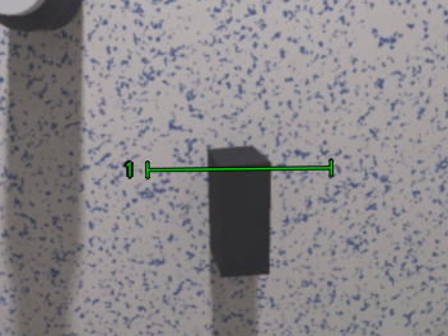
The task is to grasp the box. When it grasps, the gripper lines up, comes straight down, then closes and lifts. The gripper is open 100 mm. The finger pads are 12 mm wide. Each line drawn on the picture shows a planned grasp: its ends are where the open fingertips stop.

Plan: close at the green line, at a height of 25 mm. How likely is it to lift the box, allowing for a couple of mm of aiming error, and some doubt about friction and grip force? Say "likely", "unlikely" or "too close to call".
likely
